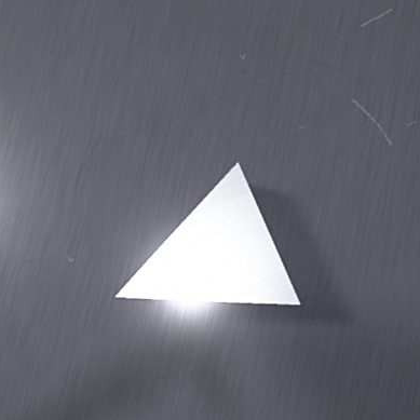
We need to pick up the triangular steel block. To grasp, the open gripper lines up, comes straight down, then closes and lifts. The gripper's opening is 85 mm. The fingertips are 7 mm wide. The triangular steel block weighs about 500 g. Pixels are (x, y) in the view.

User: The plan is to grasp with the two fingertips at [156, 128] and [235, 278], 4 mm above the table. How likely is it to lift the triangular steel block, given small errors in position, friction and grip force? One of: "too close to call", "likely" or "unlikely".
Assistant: unlikely
